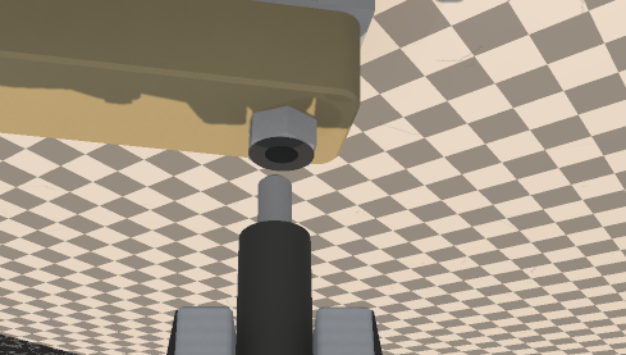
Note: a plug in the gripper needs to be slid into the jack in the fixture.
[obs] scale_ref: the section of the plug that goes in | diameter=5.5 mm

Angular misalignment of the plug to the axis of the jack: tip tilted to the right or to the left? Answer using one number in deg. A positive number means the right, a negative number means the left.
-2

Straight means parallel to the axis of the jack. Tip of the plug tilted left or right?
Left

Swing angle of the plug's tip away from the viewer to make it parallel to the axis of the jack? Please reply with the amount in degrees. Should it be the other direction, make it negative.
-7

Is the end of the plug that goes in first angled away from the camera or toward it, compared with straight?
away

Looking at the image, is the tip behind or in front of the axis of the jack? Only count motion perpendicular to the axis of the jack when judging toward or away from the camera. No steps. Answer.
In front

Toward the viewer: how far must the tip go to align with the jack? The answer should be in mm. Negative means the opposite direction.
-3

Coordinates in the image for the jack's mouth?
(281, 154)

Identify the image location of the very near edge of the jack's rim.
(281, 145)

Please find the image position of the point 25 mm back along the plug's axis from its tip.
(274, 321)

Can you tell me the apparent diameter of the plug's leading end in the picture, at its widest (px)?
23 px

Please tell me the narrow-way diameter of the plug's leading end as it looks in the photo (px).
14 px

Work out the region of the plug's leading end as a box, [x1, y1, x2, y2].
[263, 174, 286, 188]

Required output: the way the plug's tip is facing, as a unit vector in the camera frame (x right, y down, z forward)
[0.01, -0.91, 0.42]

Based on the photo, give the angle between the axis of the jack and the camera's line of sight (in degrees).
59°

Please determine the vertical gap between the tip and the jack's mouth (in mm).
7 mm

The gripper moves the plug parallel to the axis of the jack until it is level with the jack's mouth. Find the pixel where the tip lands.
(276, 145)
